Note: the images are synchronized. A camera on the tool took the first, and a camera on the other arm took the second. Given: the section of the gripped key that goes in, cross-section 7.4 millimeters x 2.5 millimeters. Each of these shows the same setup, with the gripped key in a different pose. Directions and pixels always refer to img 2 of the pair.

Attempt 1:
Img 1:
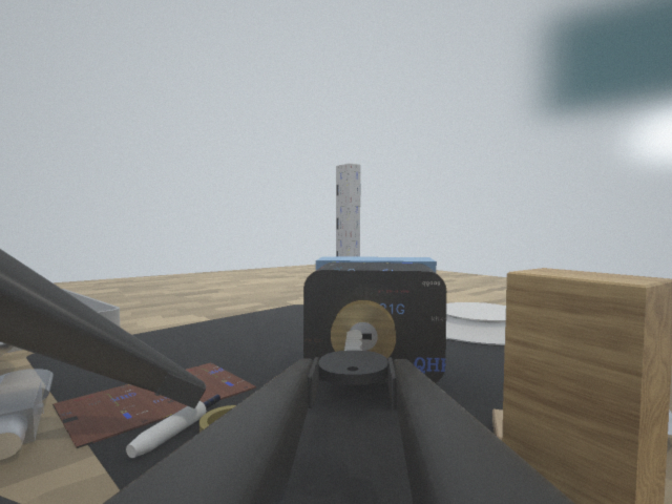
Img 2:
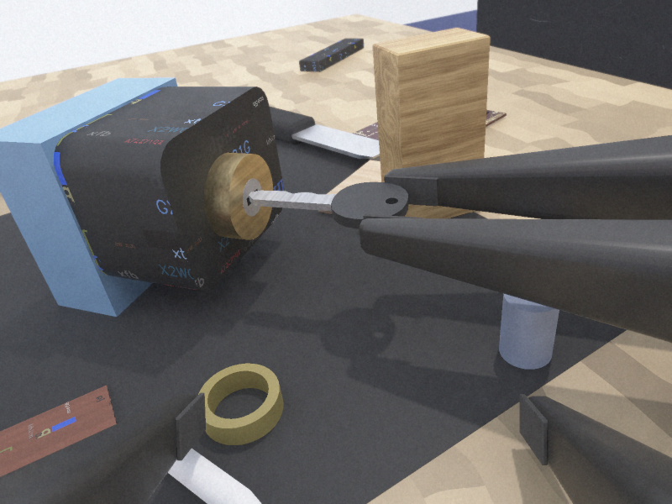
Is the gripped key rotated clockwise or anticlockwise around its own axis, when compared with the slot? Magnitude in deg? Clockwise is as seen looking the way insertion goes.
1 deg anticlockwise
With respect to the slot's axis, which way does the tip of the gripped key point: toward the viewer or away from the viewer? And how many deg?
2 deg toward
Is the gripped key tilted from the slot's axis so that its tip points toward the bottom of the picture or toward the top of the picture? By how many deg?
1 deg down
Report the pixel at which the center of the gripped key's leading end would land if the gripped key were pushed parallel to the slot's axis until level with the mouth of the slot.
(246, 196)
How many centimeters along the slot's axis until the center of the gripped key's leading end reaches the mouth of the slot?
0.15 cm

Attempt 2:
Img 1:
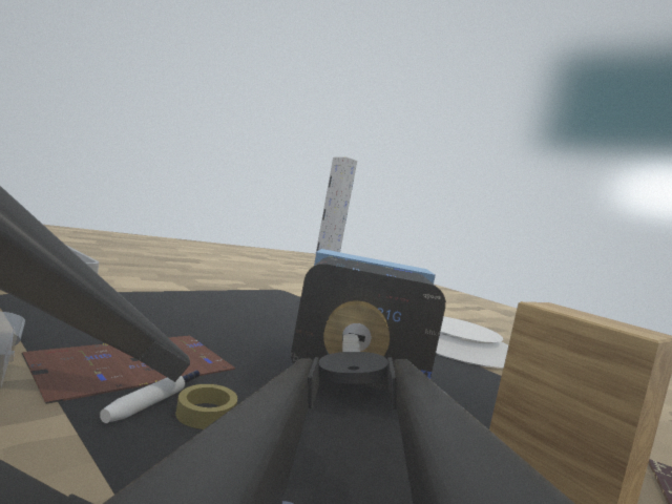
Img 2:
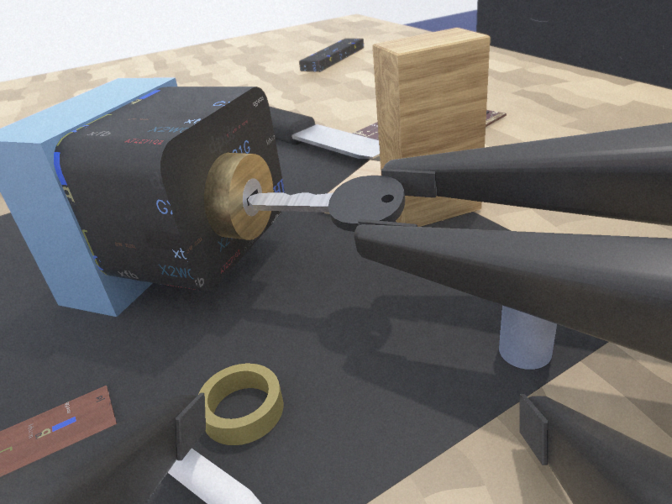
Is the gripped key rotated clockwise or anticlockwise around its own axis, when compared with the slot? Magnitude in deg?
12 deg anticlockwise
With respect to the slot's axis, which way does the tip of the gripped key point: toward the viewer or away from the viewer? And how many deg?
0 deg
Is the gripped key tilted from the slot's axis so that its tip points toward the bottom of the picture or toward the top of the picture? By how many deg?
4 deg down
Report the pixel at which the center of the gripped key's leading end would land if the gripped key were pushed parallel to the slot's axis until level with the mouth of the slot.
(249, 200)
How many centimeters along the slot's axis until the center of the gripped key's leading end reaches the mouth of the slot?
0.03 cm

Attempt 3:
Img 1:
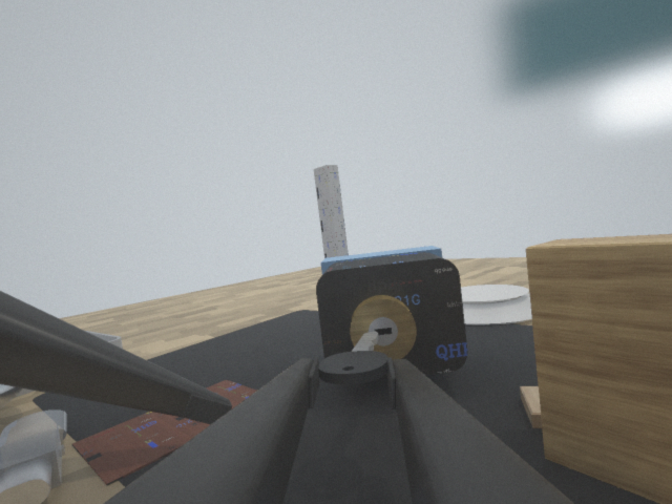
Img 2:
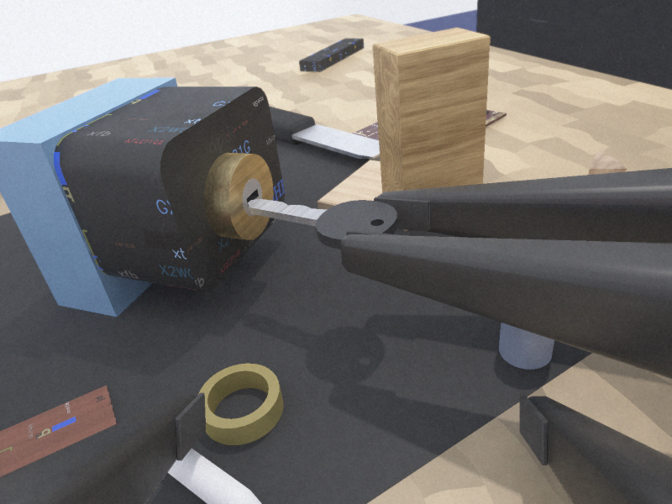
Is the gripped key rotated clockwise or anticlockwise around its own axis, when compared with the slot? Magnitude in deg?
0 deg
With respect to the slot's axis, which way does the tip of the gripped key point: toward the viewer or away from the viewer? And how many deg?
10 deg away
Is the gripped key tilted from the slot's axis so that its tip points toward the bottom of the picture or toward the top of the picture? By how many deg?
4 deg up
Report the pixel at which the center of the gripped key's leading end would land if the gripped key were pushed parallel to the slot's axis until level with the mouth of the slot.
(246, 204)
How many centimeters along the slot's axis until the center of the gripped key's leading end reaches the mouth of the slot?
0.16 cm
